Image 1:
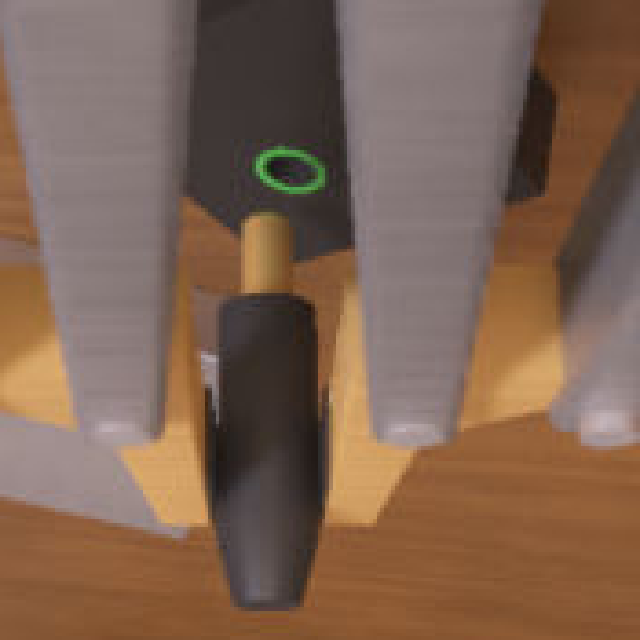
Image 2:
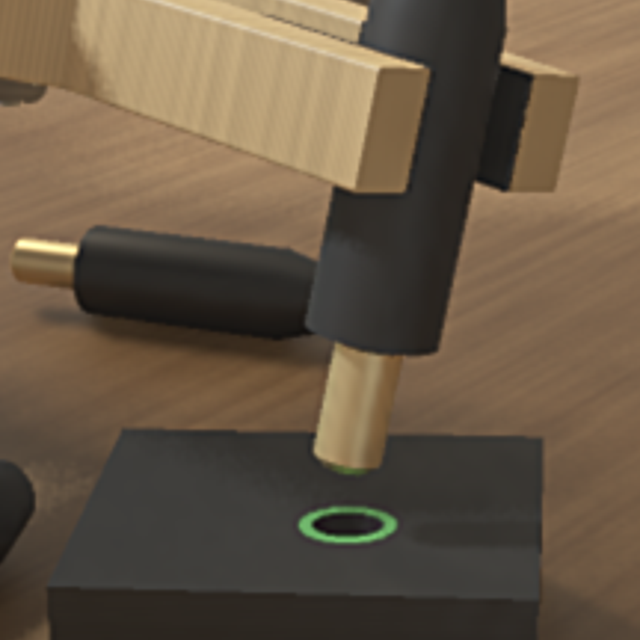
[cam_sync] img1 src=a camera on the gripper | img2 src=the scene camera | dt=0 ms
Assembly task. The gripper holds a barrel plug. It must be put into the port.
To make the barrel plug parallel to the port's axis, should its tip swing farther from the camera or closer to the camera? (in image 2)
Farther

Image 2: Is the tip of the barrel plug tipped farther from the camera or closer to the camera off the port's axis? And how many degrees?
Closer, 3 degrees

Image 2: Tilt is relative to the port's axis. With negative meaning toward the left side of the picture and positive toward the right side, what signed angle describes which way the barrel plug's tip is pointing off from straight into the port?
-11°

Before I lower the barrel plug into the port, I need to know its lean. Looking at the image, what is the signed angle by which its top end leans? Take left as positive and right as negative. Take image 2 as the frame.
-11°

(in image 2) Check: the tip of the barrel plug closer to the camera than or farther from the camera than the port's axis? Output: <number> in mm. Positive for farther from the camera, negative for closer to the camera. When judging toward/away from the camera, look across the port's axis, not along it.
-2.0

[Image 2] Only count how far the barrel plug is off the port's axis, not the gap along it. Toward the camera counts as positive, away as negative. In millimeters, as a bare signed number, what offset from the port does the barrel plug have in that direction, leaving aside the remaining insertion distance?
2.0
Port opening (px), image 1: [290, 170]
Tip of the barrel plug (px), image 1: [267, 219]
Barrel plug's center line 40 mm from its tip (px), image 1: [267, 573]
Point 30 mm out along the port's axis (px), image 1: [239, 413]
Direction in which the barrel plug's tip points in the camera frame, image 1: [0.00, -0.97, 0.25]
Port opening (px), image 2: [347, 525]
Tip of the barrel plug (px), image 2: [345, 466]
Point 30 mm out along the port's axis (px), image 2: [346, 165]
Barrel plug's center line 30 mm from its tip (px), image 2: [421, 99]
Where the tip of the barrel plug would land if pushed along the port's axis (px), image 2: [345, 533]
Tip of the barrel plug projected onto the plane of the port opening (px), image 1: [276, 175]
